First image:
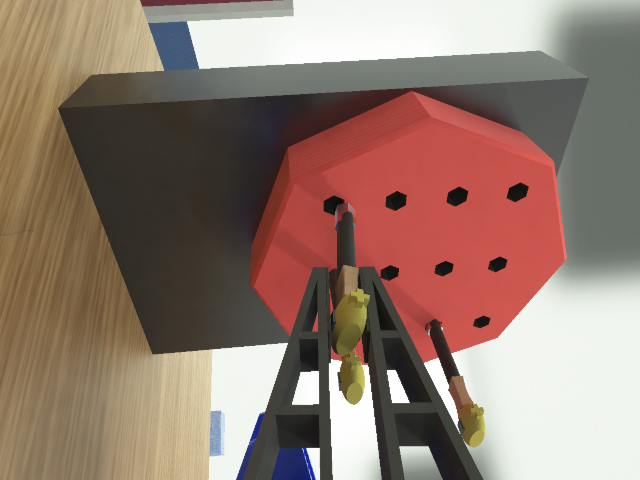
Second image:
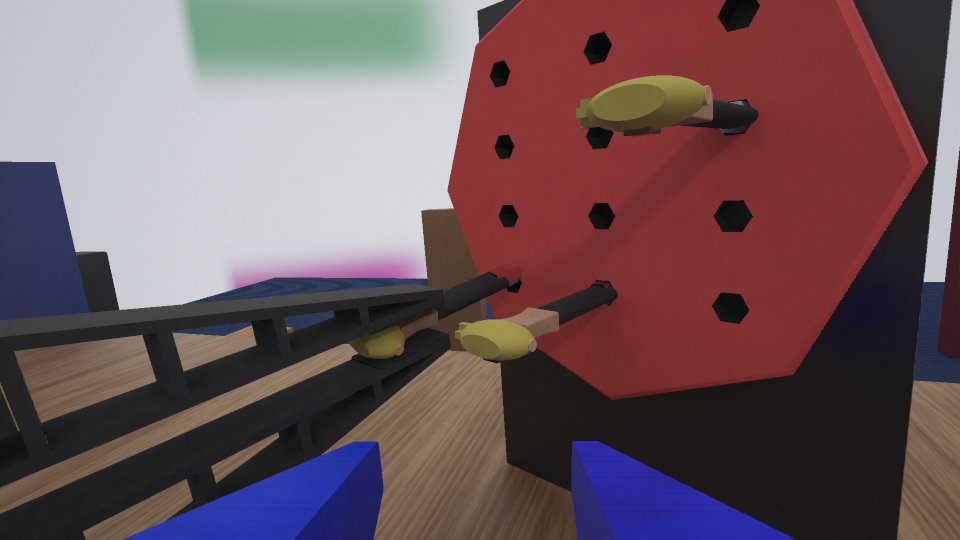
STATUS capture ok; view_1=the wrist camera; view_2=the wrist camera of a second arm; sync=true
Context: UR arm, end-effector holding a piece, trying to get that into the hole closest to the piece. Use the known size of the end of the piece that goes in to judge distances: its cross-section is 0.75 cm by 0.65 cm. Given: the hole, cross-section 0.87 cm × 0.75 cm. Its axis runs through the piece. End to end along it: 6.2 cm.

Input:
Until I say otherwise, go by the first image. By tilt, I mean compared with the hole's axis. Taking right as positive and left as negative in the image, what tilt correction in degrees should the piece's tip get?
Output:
-6.4°
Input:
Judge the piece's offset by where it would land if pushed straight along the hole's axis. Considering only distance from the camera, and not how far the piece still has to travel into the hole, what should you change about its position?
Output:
Move it closer to the camera
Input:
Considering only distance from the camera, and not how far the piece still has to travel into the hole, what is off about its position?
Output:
It is too far from the camera
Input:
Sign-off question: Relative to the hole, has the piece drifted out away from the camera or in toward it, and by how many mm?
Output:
Out away from the camera, 2.7 mm
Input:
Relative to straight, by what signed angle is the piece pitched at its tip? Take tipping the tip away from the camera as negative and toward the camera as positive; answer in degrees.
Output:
-4.1°
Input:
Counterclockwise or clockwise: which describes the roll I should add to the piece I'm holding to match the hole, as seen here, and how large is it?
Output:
Counterclockwise, 16.3°.
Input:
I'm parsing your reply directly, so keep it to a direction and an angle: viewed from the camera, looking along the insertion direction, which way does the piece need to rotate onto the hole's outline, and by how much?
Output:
counterclockwise 16.3°
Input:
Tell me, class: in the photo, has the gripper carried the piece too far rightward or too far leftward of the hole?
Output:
It has carried it too far rightward.
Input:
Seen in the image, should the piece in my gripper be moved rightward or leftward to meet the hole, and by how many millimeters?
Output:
Leftward, 3.4 mm
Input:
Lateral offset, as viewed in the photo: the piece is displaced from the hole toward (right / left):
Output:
Right
